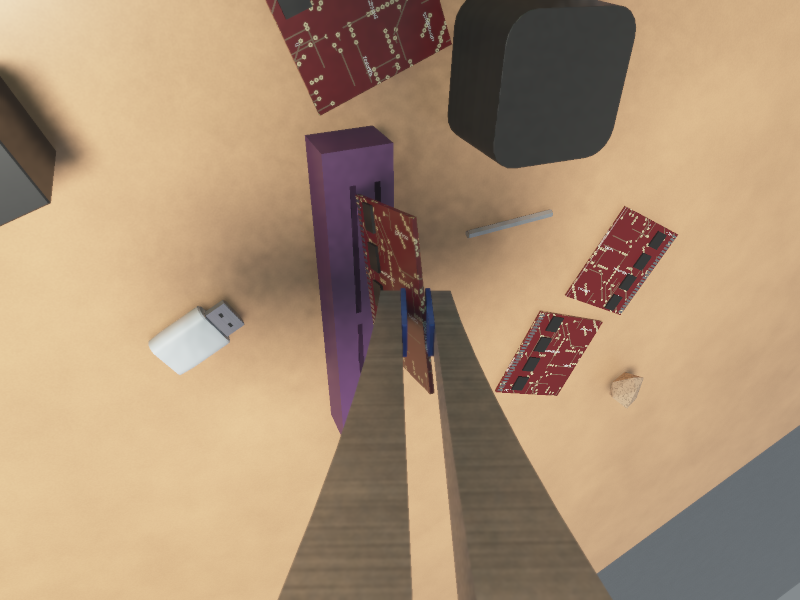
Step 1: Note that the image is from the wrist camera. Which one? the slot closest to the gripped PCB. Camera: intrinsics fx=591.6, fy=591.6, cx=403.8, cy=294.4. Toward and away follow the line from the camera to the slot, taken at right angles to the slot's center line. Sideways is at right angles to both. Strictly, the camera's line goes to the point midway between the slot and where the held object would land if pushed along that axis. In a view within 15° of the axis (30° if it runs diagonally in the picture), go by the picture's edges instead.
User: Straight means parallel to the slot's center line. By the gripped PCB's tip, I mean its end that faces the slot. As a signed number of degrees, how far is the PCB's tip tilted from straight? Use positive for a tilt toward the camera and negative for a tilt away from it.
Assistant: -15°

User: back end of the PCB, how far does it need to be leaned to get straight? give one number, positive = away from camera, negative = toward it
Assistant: +15°

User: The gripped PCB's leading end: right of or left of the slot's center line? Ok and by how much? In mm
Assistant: 0 mm

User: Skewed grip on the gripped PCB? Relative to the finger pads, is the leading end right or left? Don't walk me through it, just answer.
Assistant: Left

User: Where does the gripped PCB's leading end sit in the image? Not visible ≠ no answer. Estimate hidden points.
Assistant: (367, 268)

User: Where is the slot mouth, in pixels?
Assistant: (356, 253)

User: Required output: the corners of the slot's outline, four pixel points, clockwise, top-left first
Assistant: (349, 186), (355, 185), (361, 311), (356, 313)

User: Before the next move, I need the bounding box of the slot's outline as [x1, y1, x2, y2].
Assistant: [349, 185, 361, 313]

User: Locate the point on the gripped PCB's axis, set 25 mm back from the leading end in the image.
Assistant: (391, 286)

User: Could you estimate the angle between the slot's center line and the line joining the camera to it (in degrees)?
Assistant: 36°

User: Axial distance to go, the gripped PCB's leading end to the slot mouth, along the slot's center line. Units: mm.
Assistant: 12 mm

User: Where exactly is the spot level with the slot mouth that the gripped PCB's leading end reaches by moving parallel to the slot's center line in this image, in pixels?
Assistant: (356, 253)

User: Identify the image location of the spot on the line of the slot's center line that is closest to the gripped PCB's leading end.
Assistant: (367, 269)
